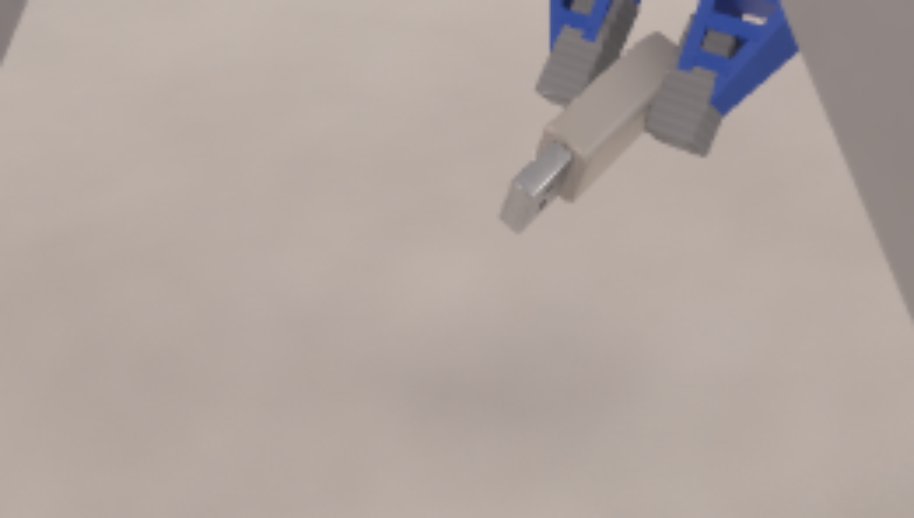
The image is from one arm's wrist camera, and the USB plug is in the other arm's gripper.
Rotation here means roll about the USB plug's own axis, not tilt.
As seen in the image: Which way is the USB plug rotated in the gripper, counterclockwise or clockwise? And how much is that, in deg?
clockwise, 28 deg
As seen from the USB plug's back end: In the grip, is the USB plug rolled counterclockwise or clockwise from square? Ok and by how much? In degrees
counterclockwise, 28 deg
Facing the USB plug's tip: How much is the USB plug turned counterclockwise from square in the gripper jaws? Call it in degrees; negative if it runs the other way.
-28
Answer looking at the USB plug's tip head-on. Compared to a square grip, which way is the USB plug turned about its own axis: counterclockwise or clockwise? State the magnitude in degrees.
clockwise, 28 deg
